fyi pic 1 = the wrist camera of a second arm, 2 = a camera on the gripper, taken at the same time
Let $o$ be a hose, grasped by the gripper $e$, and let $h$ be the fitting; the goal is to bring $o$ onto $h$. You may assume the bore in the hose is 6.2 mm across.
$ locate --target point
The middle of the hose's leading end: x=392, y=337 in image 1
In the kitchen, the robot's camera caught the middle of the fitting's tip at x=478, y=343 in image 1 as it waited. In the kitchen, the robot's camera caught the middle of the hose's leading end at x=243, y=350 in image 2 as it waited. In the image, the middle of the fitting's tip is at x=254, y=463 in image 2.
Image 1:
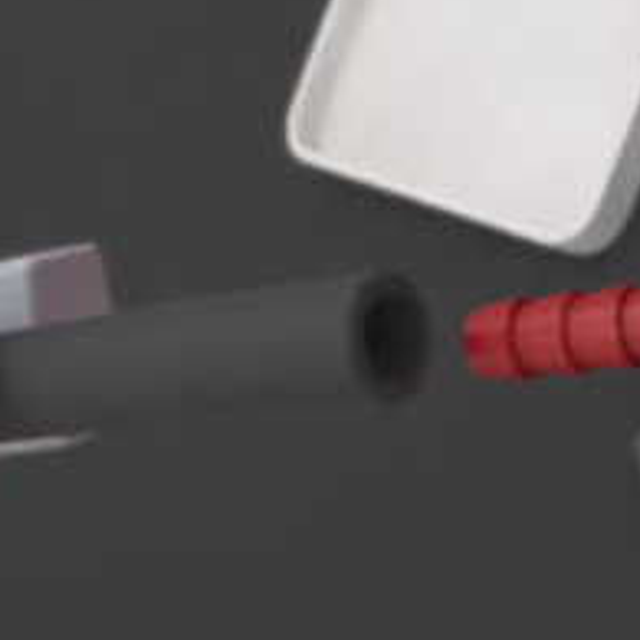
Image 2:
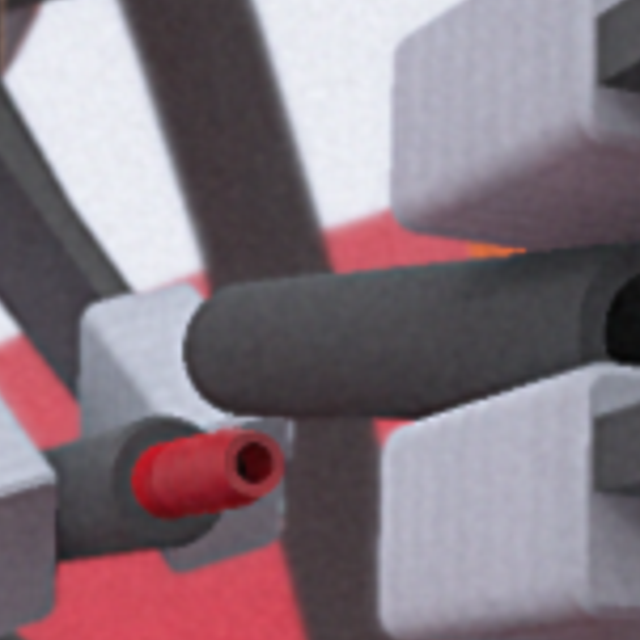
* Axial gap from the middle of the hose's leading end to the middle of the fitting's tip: 2.2 mm

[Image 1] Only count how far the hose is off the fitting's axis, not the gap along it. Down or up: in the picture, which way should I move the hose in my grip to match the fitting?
down
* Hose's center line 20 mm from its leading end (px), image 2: x=372, y=344
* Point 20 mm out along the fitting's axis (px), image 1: x=252, y=372
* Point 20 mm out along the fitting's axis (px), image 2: x=384, y=436
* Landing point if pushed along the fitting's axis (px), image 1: x=420, y=333
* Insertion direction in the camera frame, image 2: [-0.46, -0.07, 0.88]

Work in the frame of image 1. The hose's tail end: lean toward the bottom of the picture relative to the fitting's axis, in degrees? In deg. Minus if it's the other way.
-1
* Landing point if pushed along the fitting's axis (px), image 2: x=231, y=354

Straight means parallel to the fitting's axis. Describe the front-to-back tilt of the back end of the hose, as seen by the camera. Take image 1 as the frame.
Leaning away from the camera
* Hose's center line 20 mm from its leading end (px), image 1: x=184, y=362

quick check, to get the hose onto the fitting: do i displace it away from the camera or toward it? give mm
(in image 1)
away from the camera, 7.5 mm
